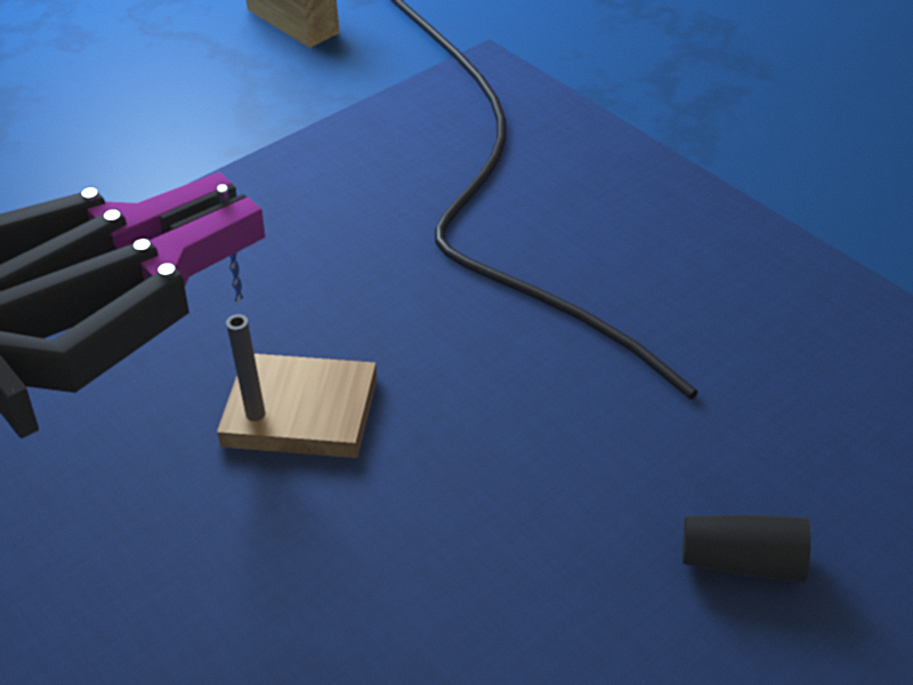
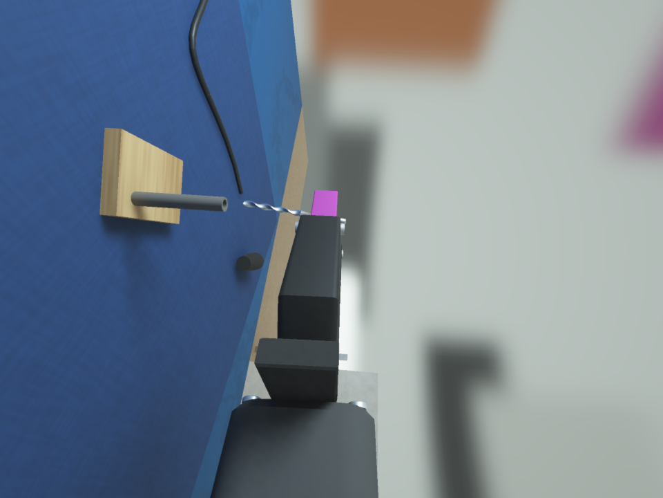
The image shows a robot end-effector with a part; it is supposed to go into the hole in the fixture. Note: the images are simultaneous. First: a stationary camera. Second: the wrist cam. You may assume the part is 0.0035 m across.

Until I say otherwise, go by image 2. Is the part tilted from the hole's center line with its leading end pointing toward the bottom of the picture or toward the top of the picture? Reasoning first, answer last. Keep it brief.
Leading end at [244, 202]
50 mm back along its center line: [337, 220]
If it were straight, that would be at [338, 209]
The difference has a component of 11.8 px toward the bottom of the picture
At about 1.92 px/mm, that's 11.8 / 1.92 = 6.1 mm
Its rear end leans asin(6.1 / 50) = 7° that way, so its leading end points toward the top of the picture
=> up

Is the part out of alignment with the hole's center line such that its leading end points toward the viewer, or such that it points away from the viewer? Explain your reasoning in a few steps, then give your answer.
If it were straight, the part would be seen about 70° from end-on
It's seen about 74° from end-on
Its rear end leans 74 - 70 = 4° away from the viewer, so its leading end points toward the viewer
=> toward

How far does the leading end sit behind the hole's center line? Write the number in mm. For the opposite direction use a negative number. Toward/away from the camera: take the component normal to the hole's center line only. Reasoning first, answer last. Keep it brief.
Image 2: leading end at [244, 202], hole at [224, 204]
Image 1: leading end at [238, 299], hole at [236, 321]
Let g be the gap along the axis, d the offset away from image 2's camera, and s the offset downward in image 2
s ≈ -1.4 mm
In image 2 it looks 9.5 mm out along the axis: 0.92 g + 0.4 d = 9.5
In image 1 it looks 2.2 mm across the axis (right is positive): 0.97 d - 0.26 s = 2.2
Solving: g = 9.5 mm, d = 1.9 mm
=> 1.9

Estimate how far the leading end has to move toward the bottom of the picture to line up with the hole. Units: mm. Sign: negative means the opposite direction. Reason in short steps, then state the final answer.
Leading end at [244, 202], hole at [224, 204]
Gap along the axis ≈ 9.6 mm
Pushed straight in, it lands at [226, 201]
Its miss has a component of 2.8 px toward the top of the picture
Scale that way ≈ 1.93 px/mm
Offset = 2.8 / 1.93 = 1.5 mm
=> 1.5

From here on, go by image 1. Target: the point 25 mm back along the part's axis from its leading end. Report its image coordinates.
[231, 250]

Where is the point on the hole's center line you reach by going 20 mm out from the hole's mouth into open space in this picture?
[228, 279]

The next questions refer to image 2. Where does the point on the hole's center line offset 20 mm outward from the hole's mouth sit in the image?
[262, 206]

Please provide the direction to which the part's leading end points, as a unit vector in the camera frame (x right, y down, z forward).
[-0.98, -0.18, -0.03]

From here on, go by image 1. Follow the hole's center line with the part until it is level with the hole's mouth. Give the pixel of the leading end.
[242, 318]

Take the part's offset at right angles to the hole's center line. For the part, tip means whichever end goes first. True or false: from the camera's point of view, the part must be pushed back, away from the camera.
False
